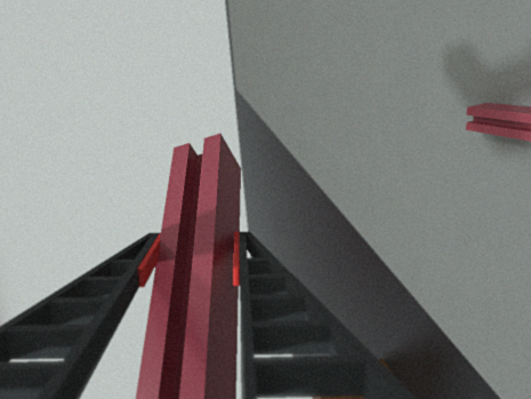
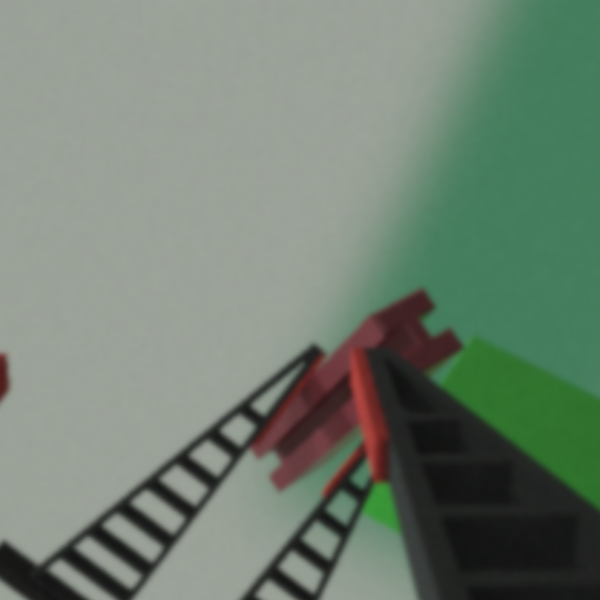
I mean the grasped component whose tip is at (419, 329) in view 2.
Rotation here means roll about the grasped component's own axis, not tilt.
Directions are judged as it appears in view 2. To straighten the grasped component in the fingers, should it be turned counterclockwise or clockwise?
Counterclockwise

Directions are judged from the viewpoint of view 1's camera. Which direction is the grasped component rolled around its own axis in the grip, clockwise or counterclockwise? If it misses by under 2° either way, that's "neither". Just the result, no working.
Counterclockwise

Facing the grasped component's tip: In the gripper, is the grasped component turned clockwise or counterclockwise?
Clockwise
